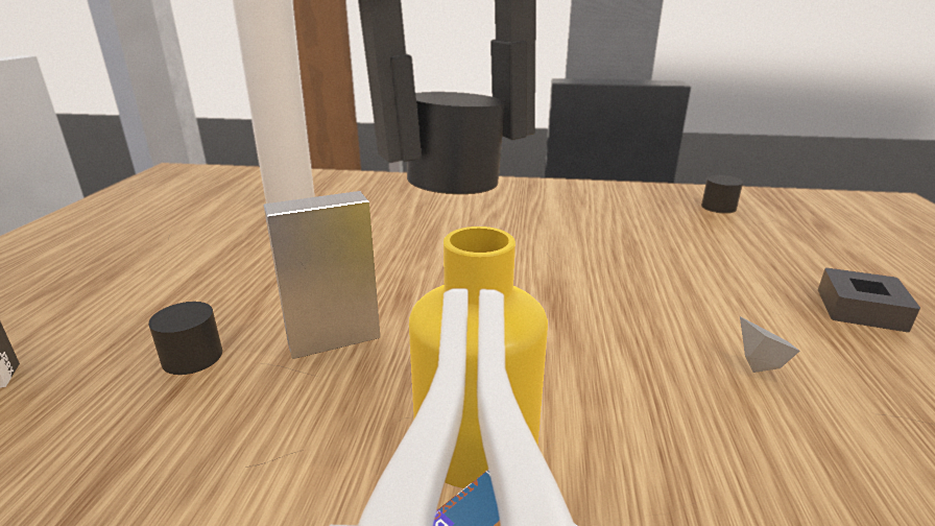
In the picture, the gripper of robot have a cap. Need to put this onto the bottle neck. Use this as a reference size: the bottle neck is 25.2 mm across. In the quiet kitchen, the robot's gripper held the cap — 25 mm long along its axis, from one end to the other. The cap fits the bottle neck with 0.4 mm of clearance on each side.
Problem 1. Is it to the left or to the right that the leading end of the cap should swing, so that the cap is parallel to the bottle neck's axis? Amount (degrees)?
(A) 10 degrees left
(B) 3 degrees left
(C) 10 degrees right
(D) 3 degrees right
D

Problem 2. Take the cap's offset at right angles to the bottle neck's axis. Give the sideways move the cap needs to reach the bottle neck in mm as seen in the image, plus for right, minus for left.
+8.9 mm

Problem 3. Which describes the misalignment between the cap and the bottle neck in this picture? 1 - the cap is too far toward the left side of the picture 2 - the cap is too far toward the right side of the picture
1

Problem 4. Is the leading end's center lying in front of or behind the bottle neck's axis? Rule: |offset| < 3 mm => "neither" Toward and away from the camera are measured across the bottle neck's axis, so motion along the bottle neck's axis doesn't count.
in front

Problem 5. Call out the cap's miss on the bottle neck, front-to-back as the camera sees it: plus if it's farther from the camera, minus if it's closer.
-6.3 mm

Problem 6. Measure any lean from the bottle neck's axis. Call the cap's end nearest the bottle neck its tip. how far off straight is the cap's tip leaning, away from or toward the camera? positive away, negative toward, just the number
-2°
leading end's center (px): (452, 180)
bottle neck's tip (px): (479, 239)
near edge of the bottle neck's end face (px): (480, 254)
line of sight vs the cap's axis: 74 degrees
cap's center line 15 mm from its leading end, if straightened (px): (452, 133)
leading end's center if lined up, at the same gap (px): (480, 174)
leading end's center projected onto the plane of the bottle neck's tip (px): (453, 247)
